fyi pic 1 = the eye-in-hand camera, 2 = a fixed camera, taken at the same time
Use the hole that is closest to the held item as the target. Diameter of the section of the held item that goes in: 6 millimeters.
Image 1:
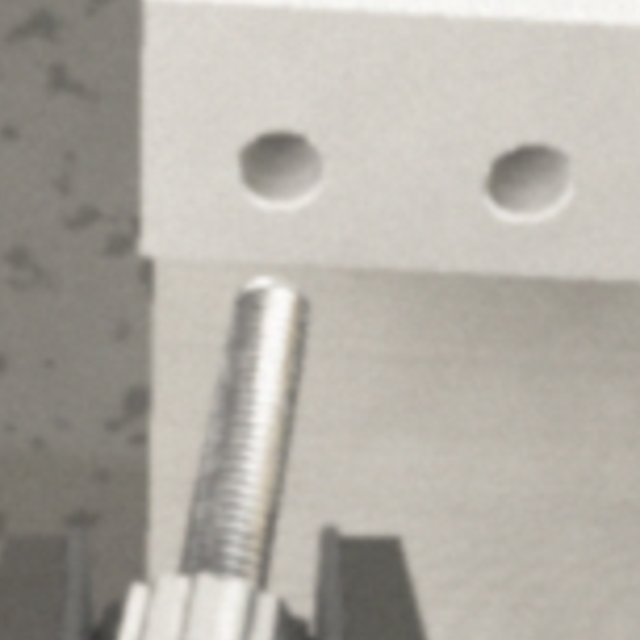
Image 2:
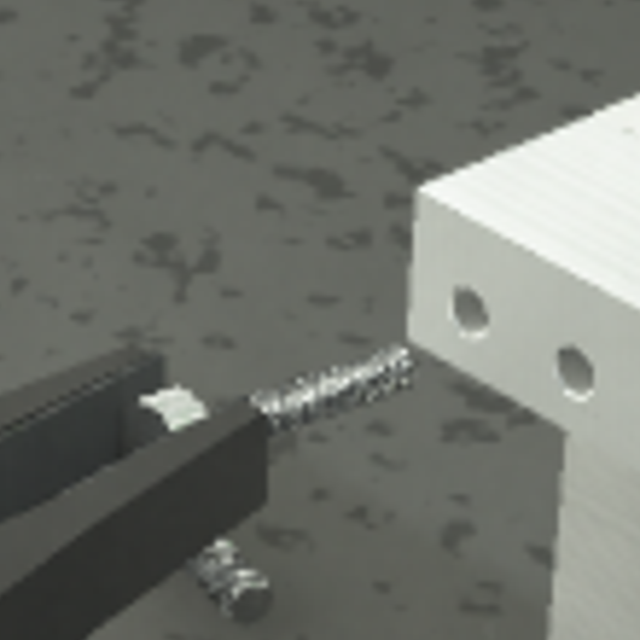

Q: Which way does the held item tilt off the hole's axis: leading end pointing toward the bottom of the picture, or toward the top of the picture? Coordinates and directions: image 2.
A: down
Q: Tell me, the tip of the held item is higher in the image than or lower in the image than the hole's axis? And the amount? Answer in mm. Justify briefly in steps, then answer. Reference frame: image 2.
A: Leading end at [402, 367], hole at [468, 313]
Gap along the axis ≈ 11.3 mm
Pushed straight in, it lands at [464, 340]
Its miss has a component of 22.8 px toward the bottom of the picture
Scale that way ≈ 7.69 px/mm
Offset = 22.8 / 7.69 = 3.0 mm
=> lower, 3.0 mm
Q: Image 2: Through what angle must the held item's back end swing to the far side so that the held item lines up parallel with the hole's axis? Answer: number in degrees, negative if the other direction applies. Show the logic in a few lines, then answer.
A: If it were straight, the held item would be seen about 52° from end-on
It's seen about 57° from end-on
Its back end leans 57 - 52 = 5° to the far side, so its leading end points to the near side
=> -5
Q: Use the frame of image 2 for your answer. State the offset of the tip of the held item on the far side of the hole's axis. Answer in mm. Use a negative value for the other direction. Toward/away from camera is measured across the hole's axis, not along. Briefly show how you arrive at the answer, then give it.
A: Image 2: leading end at [402, 367], hole at [468, 313]
Image 1: leading end at [272, 308], hole at [281, 171]
Let g be the gap along the axis, d the offset away from image 2's camera, and s the offset downward in image 2
s ≈ 3.0 mm
In image 2 it looks 10.6 mm out along the axis: 0.77 g + 0.63 d = 10.6
In image 1 it looks -0.6 mm across the axis (right is positive): -0.81 d + 0.59 s = -0.6
Solving: g = 11.4 mm, d = 2.9 mm
=> 2.9
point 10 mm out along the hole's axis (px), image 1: [280, 252]
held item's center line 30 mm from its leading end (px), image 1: [216, 608]
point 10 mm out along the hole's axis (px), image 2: [413, 337]
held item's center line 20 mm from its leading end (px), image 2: [276, 411]
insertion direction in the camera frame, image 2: [0.73, -0.32, 0.61]
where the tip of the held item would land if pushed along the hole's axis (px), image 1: [273, 215]
